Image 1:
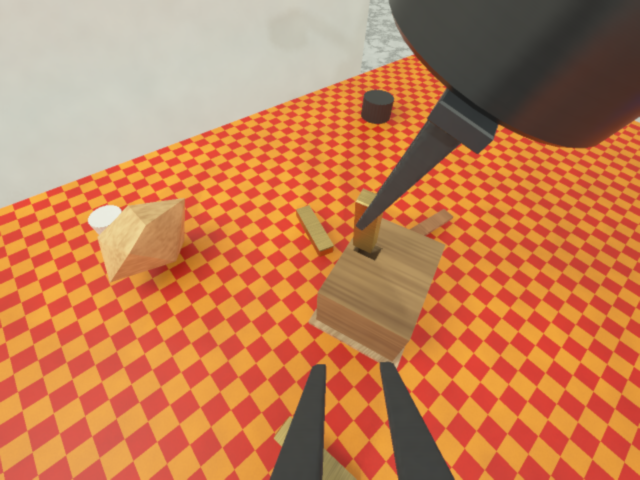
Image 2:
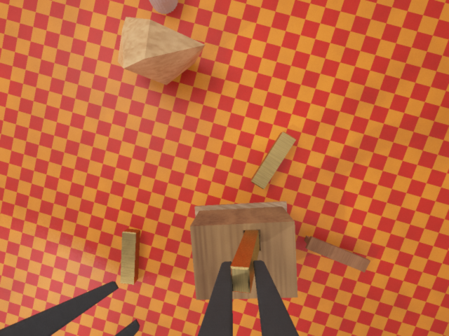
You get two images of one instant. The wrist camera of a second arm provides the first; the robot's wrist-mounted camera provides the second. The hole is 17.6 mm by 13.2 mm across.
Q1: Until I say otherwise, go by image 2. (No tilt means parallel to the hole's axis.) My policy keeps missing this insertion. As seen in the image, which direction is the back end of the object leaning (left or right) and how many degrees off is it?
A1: Left, 11 degrees
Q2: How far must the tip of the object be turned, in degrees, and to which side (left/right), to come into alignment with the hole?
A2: 11 degrees, left
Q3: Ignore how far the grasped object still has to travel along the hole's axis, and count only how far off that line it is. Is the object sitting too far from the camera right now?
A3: No
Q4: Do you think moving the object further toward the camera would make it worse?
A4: Yes
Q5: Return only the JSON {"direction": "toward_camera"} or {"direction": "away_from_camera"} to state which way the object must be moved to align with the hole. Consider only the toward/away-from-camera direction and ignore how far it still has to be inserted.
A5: {"direction": "away_from_camera"}
